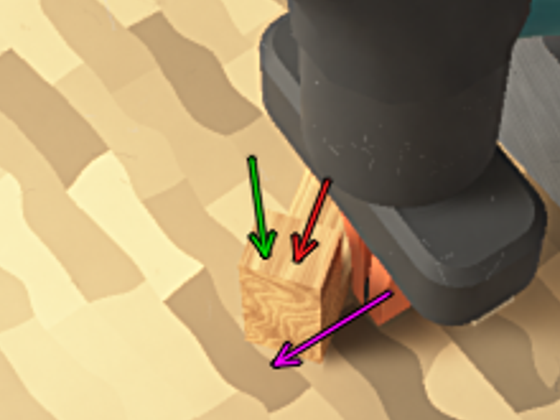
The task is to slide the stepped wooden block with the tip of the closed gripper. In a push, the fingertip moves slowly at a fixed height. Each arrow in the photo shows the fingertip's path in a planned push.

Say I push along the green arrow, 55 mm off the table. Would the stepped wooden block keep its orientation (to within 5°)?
No
